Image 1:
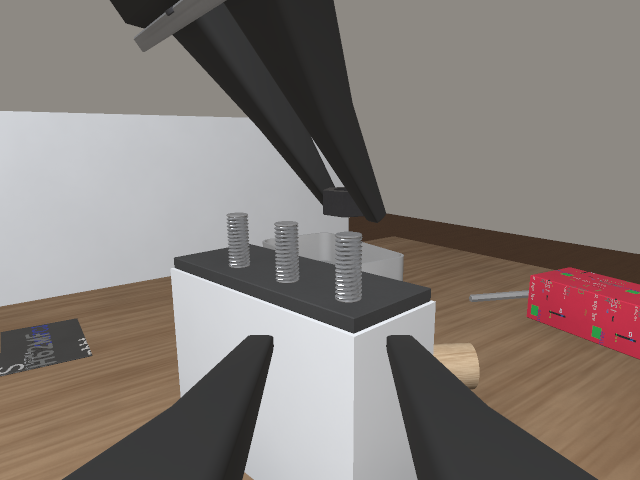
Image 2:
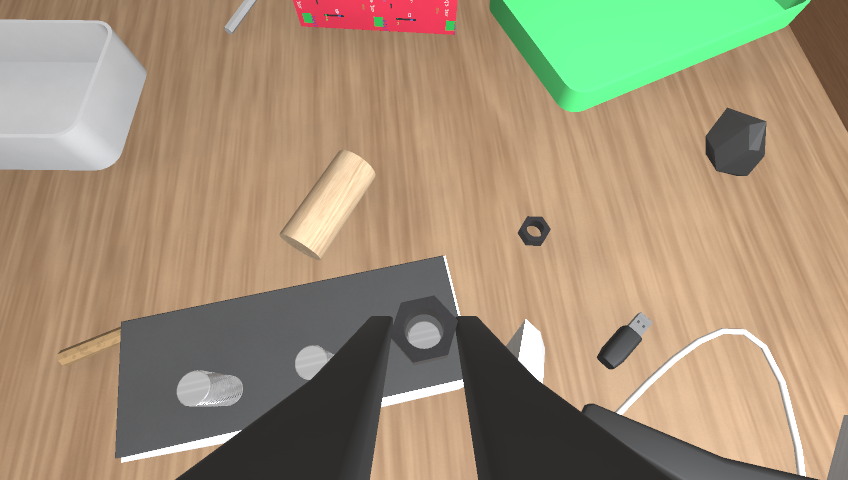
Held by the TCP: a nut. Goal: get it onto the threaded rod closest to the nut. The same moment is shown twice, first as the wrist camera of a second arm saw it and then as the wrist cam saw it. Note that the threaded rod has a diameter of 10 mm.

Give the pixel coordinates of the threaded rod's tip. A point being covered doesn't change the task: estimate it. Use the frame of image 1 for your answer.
(348, 233)
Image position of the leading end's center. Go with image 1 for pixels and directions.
(348, 213)
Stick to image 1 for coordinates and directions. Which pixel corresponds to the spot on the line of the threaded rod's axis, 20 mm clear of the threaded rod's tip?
(348, 176)
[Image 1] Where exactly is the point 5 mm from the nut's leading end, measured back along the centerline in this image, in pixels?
(348, 199)
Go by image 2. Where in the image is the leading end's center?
(424, 333)
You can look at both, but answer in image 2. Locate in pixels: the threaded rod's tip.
(424, 337)
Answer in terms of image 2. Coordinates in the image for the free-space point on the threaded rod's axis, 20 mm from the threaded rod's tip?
(423, 325)
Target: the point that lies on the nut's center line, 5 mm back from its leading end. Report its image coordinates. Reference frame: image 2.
(424, 330)
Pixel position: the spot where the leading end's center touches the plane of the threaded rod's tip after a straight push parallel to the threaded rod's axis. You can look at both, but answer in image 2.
(424, 337)
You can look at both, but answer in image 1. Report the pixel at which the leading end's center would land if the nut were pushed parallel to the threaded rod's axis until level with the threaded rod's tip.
(348, 234)
